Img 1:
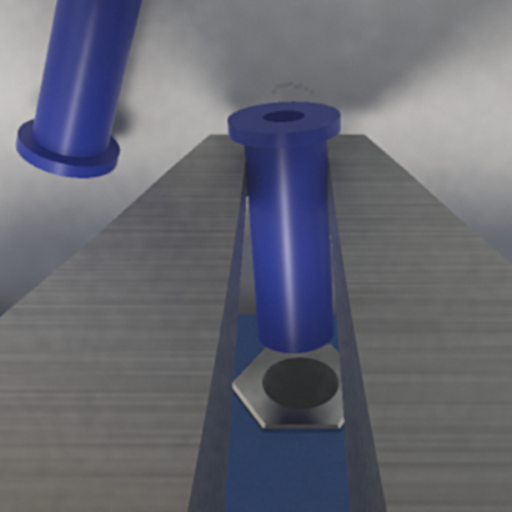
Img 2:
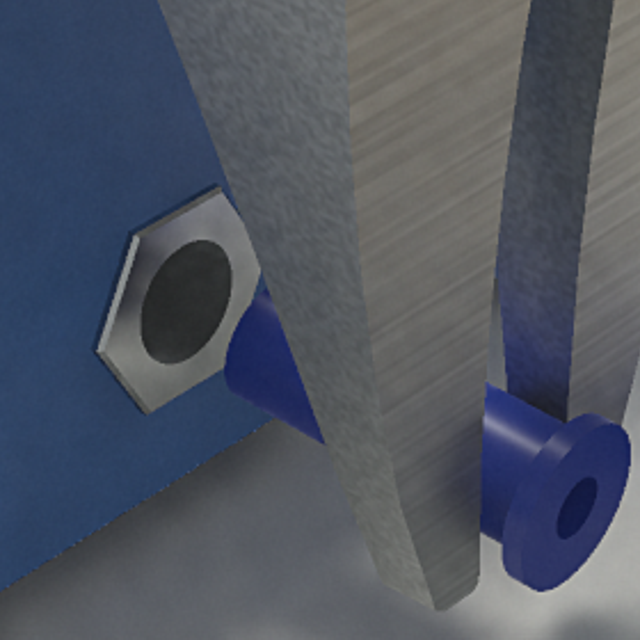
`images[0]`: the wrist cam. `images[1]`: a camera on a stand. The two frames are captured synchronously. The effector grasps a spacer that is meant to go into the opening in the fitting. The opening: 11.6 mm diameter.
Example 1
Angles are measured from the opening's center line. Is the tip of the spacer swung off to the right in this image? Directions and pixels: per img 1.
Yes.
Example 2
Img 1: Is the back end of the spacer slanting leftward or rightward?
It slants leftward.
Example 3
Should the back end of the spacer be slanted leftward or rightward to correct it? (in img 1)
It should be slanted rightward.
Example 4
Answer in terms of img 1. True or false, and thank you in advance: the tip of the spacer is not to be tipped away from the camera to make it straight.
False
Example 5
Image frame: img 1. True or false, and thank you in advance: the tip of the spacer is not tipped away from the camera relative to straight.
True
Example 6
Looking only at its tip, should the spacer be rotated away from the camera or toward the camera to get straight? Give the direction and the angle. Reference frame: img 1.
Away from the camera, 7°
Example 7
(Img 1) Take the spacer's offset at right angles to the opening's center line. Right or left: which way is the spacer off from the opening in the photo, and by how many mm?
Left, 1 mm
